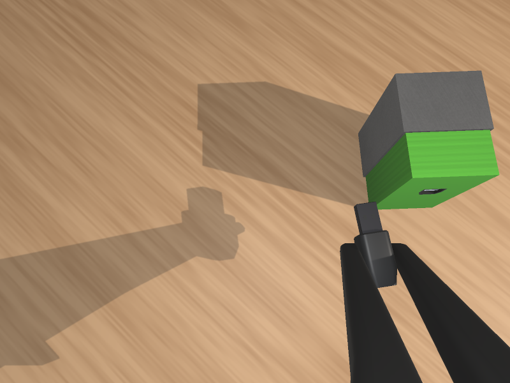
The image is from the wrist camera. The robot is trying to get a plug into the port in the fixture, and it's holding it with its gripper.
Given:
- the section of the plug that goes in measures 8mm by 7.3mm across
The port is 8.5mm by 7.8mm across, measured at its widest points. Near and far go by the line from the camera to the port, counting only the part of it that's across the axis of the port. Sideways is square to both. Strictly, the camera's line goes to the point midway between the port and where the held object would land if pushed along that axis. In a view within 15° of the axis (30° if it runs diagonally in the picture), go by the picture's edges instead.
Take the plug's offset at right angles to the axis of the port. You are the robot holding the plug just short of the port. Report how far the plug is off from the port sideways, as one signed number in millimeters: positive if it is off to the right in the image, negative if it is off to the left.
-27.3 mm
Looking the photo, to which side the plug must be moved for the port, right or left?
Right
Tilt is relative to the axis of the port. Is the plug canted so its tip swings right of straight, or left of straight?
Left
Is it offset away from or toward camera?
Toward
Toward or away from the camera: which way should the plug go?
Away from the camera
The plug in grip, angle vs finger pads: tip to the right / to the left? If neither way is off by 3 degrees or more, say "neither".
Left
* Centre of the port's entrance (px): (431, 191)
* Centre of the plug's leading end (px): (363, 204)
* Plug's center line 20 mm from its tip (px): (374, 253)
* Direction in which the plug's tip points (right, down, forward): [-0.15, -0.95, 0.27]
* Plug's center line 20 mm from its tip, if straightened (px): (369, 254)
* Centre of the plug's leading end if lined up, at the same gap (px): (433, 207)
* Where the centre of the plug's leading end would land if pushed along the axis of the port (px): (361, 187)
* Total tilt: 6 degrees
